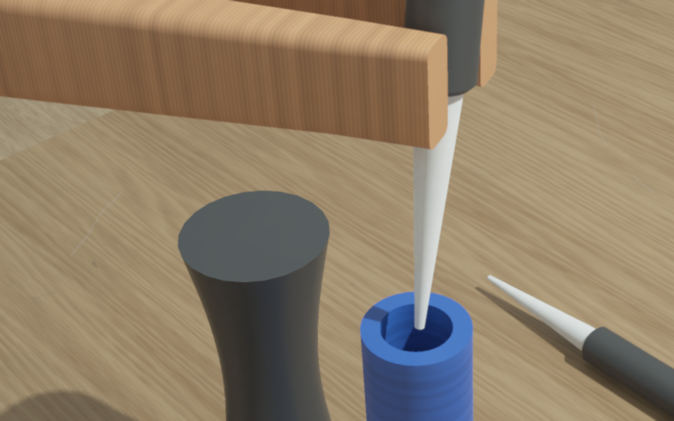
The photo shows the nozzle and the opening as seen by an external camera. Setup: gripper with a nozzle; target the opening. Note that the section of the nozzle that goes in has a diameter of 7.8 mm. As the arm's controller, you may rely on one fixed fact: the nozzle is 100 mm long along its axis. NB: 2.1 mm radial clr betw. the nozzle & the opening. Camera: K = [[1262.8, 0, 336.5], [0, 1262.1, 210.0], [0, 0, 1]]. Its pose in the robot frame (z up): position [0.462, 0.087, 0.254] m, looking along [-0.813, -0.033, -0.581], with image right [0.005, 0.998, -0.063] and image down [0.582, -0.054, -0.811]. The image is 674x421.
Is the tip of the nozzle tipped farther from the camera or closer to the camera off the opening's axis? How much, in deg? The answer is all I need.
closer, 10 degrees

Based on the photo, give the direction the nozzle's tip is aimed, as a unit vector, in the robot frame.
[0.17, -0.10, -0.98]

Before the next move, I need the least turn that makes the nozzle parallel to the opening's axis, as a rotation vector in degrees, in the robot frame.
[6, 10, 0]

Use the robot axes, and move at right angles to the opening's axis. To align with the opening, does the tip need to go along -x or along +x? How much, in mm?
-x, 0.3 mm

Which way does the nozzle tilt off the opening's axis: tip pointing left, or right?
left

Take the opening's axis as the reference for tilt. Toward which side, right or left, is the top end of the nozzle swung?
right

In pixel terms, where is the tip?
[419, 326]

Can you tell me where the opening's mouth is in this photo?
[416, 327]

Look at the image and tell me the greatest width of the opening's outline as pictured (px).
73 px

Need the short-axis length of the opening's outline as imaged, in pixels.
48 px

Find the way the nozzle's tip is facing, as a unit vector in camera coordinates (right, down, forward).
[-0.04, 0.90, 0.43]

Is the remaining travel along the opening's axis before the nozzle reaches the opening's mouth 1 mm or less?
yes

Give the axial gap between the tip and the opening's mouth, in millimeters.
0.3 mm

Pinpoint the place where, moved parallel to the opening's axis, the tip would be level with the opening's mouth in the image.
[419, 328]

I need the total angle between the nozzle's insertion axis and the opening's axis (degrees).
12 degrees
